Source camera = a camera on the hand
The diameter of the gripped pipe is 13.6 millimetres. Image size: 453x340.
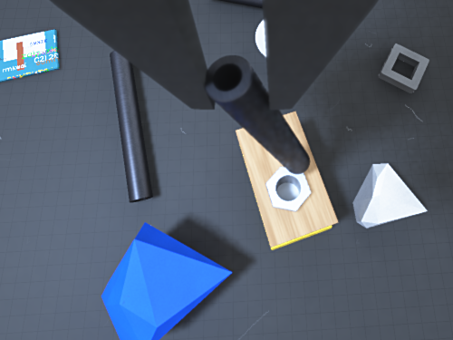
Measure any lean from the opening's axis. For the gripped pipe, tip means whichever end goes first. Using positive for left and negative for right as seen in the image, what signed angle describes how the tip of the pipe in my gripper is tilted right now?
-13°
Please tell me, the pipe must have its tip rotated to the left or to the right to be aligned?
To the left.
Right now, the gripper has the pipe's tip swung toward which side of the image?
Right
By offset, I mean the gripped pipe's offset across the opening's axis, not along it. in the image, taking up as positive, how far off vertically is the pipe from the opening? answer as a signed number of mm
+12.3 mm
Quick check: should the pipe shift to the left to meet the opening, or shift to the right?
It should shift to the left.
